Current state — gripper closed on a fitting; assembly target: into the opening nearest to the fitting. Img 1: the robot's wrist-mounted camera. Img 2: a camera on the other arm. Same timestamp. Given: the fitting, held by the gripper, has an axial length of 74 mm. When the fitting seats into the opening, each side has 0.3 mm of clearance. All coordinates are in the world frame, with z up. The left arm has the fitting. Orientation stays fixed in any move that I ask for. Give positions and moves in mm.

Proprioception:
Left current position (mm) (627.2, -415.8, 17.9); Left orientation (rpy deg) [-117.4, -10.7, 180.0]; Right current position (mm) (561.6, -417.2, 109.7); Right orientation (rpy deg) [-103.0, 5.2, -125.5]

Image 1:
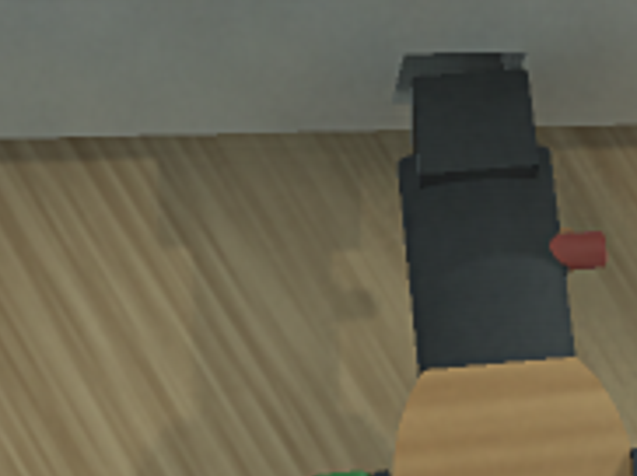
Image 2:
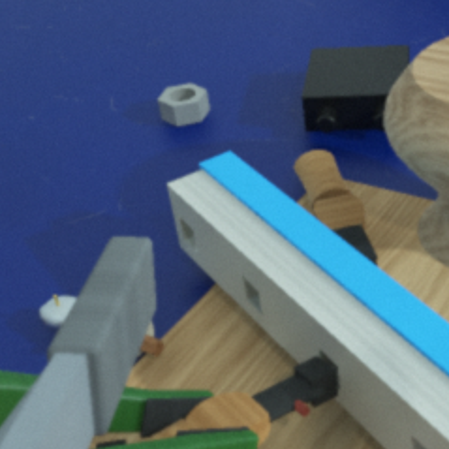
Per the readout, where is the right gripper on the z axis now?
109.7
